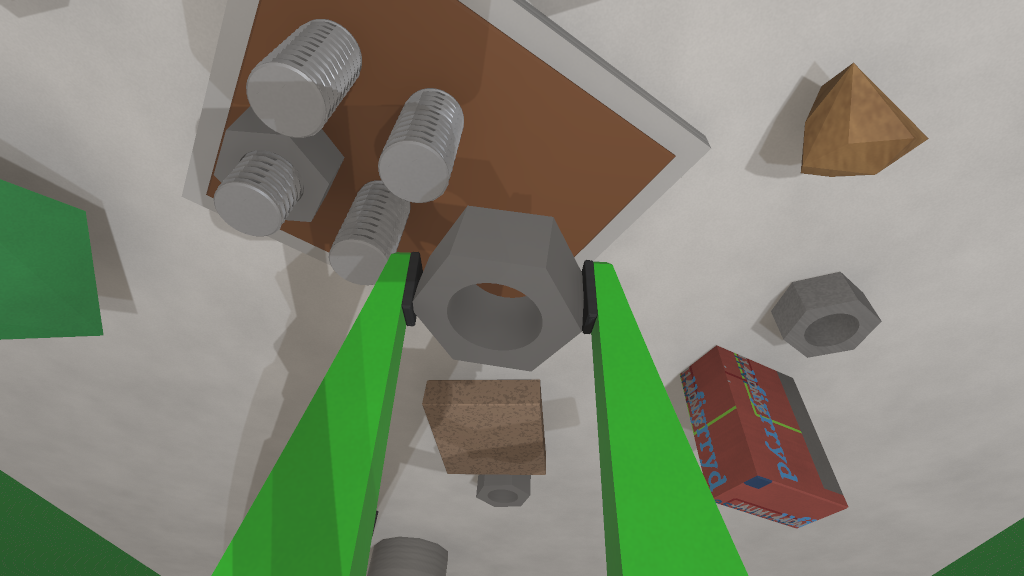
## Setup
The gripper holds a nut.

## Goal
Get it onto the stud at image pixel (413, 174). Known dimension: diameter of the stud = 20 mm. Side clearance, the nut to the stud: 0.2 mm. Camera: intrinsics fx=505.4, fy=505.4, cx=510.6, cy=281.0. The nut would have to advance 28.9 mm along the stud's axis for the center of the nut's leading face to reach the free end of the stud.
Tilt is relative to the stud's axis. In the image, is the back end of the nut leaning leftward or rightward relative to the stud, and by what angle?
Leftward, 5°
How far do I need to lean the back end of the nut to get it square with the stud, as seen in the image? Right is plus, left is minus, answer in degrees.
5°
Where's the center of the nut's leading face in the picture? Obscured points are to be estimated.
(506, 266)
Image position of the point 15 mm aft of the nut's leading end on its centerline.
(495, 312)
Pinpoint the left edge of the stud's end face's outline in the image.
(379, 166)
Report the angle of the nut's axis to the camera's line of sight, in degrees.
42 degrees
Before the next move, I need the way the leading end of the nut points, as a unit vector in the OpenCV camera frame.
[0.15, -0.67, 0.73]
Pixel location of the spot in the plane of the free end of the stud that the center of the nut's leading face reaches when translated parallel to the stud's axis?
(512, 197)
